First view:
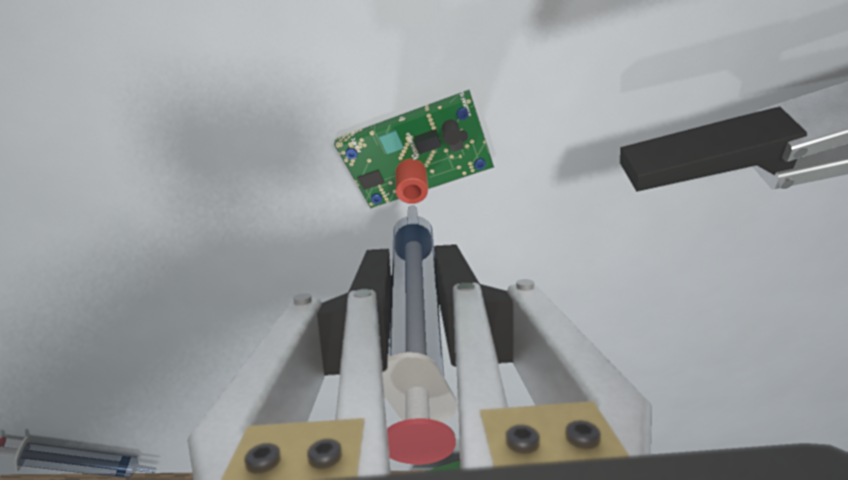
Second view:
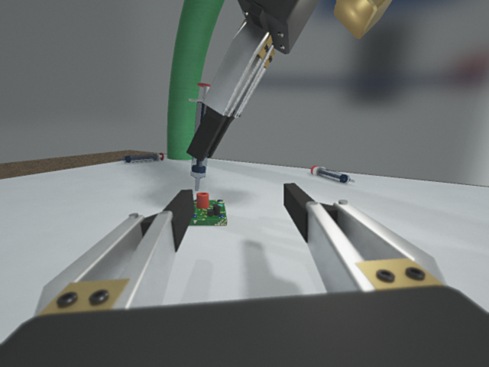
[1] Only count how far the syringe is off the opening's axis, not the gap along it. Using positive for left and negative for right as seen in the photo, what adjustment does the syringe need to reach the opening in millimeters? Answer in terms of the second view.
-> -6 mm
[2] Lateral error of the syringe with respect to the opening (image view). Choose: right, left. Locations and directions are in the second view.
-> Left
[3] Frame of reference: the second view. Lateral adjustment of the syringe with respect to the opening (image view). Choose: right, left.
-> Right
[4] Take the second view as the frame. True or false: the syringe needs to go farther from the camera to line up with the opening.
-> False
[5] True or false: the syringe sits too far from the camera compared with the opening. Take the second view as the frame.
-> True
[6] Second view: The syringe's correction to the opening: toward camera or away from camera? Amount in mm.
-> Toward camera, 3 mm.
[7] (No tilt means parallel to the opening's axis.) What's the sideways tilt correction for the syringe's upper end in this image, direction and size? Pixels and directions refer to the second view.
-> Left, 5°
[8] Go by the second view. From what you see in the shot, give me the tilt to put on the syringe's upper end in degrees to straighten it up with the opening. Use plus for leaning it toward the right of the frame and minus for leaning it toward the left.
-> -5°
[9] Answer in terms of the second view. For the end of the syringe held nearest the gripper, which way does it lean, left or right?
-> right
